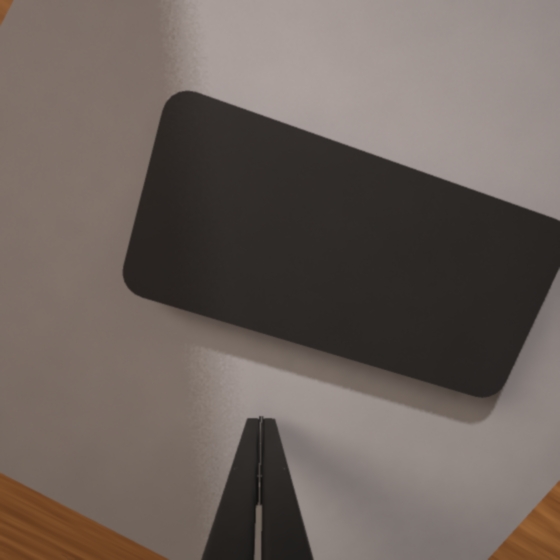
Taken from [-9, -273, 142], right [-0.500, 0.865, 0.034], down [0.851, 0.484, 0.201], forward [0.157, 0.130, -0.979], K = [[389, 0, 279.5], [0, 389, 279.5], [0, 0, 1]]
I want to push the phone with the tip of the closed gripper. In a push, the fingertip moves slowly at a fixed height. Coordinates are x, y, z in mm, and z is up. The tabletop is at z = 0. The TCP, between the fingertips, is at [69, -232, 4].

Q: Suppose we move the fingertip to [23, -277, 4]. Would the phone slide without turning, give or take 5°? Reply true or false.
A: false

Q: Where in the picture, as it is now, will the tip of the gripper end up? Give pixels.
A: [213, 271]
